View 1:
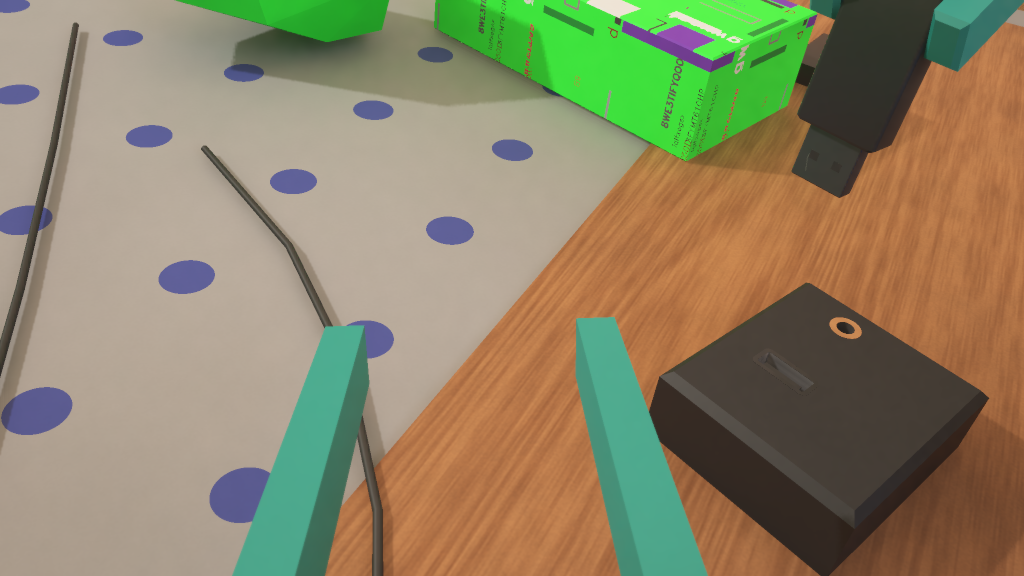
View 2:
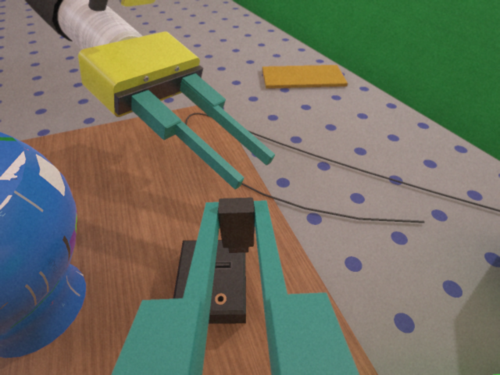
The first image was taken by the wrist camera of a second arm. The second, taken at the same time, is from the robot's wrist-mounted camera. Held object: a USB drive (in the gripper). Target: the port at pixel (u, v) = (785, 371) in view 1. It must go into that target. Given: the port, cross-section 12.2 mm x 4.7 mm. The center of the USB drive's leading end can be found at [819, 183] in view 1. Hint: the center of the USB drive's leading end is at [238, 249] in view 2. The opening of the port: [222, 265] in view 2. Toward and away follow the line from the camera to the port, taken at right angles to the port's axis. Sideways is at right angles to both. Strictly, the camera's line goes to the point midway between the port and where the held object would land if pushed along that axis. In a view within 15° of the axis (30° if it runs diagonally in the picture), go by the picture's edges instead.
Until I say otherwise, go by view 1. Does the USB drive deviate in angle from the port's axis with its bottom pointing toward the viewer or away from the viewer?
toward
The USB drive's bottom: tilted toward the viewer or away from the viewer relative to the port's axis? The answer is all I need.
toward
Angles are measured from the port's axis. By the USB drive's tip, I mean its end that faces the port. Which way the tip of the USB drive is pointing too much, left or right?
It points too much to the left.
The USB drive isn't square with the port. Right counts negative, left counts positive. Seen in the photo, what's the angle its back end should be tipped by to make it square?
3°
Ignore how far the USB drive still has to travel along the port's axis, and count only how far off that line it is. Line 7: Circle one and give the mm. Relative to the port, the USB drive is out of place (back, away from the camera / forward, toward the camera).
Back, away from the camera, 14.9 mm
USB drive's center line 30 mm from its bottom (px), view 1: [880, 46]
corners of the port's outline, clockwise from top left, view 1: [756, 360], [769, 351], [814, 383], [802, 392]
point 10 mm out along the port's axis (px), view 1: [799, 338]
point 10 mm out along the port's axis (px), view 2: [221, 258]
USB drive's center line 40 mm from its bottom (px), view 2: [236, 215]
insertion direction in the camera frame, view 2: [0.00, 0.68, 0.73]
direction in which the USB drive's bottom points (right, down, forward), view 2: [0.00, 0.60, 0.80]
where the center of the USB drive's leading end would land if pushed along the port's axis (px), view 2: [240, 278]
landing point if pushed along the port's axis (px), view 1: [766, 320]
